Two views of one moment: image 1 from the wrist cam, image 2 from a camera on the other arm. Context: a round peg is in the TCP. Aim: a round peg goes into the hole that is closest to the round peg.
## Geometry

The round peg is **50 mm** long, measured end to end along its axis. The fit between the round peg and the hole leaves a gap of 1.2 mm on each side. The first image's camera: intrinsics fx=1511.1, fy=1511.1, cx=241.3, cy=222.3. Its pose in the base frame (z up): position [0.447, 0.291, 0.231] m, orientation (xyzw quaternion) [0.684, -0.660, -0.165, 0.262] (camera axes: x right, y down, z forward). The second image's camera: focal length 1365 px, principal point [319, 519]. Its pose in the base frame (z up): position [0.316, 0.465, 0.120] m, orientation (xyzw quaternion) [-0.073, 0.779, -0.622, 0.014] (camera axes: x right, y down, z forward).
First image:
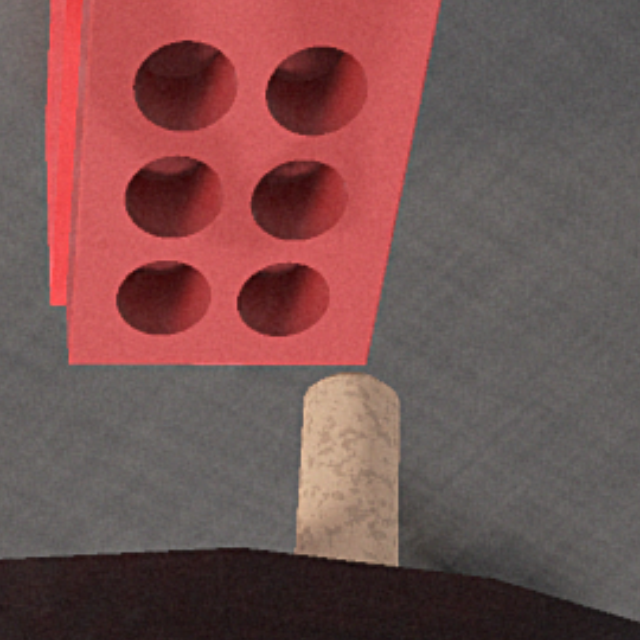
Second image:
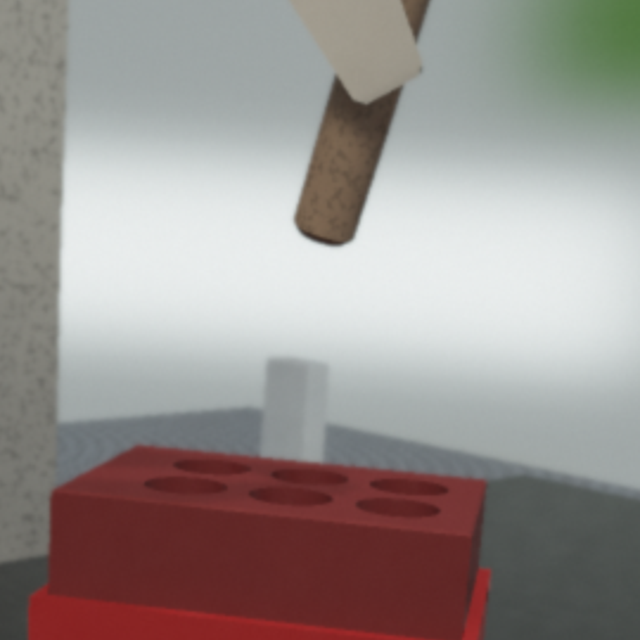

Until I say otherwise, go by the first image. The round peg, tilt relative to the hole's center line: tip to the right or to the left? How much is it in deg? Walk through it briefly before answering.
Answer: Tip at [352, 390]
10 mm back along its center line: [349, 472]
If it were straight, that would be at [370, 457]
The difference has a component of 24.1 px to the left
At about 9.99 px/mm, that's 24.1 / 9.99 = 2.4 mm
Its rear end leans asin(2.4 / 10) = 14° that way, so its tip points to the right
So: 14° right
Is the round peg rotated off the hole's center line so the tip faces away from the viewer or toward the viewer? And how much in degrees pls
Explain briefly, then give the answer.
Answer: If it were straight, the round peg would be seen about 43° from end-on
It's seen about 55° from end-on
Its rear end leans 55 - 43 = 12° away from the viewer, so its tip points toward the viewer
So: 12° toward
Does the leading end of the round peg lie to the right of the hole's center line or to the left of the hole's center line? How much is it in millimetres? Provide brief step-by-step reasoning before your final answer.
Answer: Tip at [352, 390], hole at [299, 201]
Gap along the axis ≈ 36.5 mm
Pushed straight in, it lands at [299, 195]
Its miss has a component of 1.6 px to the right
Scale that way ≈ 8.02 px/mm
Offset = 1.6 / 8.02 = 0.2 mm
So: 0.2 mm right
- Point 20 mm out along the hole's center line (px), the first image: [325, 299]
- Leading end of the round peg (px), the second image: [320, 239]
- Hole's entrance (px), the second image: [309, 476]
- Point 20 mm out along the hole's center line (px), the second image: [318, 349]
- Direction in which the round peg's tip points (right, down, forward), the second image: [-0.29, 0.86, 0.41]
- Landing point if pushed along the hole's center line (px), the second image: [304, 476]
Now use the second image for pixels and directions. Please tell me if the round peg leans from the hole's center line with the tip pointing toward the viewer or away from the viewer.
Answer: Away
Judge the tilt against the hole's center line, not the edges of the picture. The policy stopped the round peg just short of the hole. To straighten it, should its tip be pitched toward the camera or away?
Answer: Its tip should be pitched toward the camera.
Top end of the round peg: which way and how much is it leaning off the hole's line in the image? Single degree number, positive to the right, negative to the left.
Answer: 13°
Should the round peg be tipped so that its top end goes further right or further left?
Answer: left
